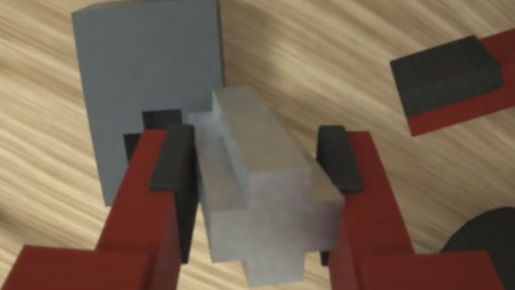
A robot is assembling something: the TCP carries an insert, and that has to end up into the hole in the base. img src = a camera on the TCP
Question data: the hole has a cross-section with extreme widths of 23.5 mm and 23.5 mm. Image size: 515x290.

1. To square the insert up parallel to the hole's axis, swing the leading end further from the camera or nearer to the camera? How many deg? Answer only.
3° nearer
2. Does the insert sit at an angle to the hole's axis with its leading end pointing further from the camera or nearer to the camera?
further
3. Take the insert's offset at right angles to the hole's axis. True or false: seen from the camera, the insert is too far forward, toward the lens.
True
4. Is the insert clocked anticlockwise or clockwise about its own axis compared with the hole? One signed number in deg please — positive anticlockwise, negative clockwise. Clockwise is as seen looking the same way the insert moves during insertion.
-3
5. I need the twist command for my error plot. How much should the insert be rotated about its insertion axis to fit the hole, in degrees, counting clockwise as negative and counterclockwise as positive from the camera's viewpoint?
3°
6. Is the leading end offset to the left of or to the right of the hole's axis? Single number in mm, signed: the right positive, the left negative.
17
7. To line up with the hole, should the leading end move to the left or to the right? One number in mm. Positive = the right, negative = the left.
-17
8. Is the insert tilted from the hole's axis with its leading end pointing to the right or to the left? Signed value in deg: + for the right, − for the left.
-9
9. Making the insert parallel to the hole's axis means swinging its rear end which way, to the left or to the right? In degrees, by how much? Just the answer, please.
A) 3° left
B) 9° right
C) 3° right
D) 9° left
D
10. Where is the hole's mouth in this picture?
(166,149)
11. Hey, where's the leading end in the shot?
(232,128)
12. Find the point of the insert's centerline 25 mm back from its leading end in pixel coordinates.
(250,167)
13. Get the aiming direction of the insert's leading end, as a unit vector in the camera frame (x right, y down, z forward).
[-0.14, -0.37, 0.92]
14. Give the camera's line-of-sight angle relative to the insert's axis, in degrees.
22
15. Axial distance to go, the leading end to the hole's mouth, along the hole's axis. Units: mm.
3 mm
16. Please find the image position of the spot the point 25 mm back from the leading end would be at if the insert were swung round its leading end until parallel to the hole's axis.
(231,170)
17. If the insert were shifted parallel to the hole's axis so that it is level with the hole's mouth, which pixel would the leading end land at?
(232,124)
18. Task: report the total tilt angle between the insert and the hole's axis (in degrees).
10
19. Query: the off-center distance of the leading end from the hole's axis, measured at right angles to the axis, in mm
20
